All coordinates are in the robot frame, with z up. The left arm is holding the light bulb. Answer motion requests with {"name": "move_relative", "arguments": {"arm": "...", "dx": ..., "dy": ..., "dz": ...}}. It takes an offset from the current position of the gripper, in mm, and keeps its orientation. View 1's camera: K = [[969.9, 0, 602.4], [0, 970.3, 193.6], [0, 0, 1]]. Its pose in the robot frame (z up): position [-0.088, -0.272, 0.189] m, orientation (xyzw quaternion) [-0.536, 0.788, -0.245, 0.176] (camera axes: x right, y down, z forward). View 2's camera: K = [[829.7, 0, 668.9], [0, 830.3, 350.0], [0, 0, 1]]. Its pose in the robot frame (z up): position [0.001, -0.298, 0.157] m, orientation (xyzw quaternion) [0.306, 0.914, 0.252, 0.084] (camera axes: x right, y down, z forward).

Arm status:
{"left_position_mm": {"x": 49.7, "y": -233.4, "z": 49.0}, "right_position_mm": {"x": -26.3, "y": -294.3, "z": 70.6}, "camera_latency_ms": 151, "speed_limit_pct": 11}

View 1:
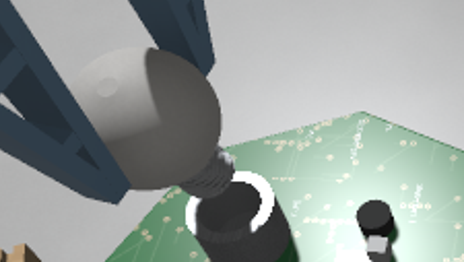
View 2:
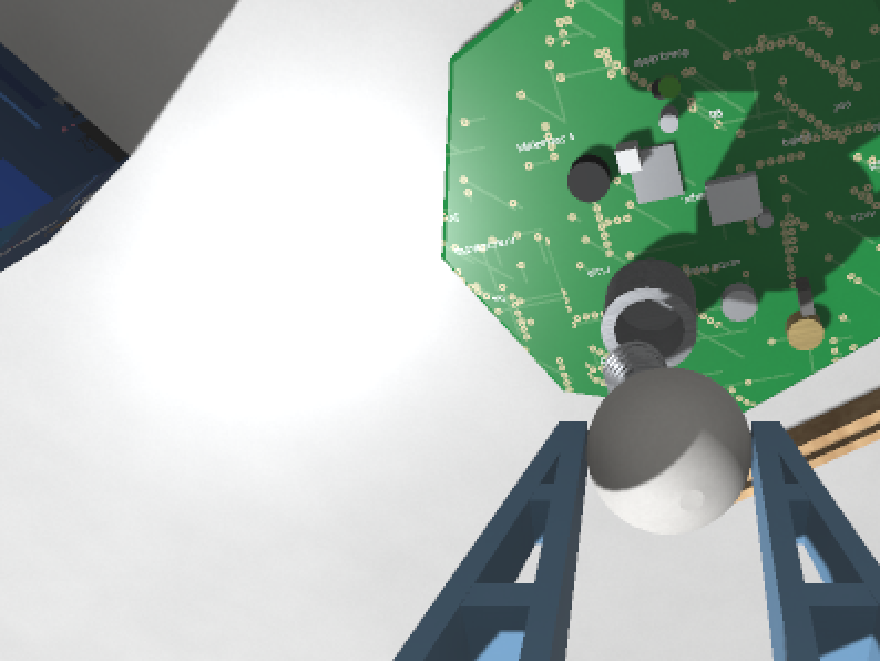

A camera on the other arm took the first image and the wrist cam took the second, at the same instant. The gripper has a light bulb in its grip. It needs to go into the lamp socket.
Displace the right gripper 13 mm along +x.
{"name": "move_relative", "arguments": {"arm": "right", "dx": 13.0, "dy": 0.0, "dz": 0.0}}
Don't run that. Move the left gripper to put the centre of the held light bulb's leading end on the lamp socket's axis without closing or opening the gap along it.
{"name": "move_relative", "arguments": {"arm": "left", "dx": -5.1, "dy": -1.7, "dz": 0.0}}
